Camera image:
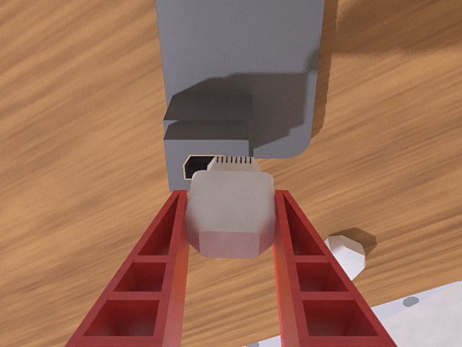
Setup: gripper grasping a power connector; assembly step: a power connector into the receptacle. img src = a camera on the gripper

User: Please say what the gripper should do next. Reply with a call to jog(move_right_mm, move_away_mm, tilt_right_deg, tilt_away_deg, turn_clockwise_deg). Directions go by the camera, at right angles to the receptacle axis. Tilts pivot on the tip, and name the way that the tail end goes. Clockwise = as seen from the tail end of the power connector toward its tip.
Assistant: jog(-9.5, 12.1, 0, -4, -1)
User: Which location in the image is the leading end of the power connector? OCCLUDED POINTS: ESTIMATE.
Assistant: (234, 168)
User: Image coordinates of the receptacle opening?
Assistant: (207, 167)
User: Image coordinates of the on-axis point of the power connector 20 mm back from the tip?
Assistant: (231, 208)
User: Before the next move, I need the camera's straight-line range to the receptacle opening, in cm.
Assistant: 15.4 cm
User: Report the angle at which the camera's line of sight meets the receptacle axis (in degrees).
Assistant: 33
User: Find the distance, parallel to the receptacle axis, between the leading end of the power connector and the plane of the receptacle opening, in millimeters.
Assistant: 17.9 mm
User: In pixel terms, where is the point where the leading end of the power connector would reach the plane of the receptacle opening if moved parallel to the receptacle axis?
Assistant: (235, 142)
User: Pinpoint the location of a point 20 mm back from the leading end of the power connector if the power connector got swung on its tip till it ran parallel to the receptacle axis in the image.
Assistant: (232, 205)
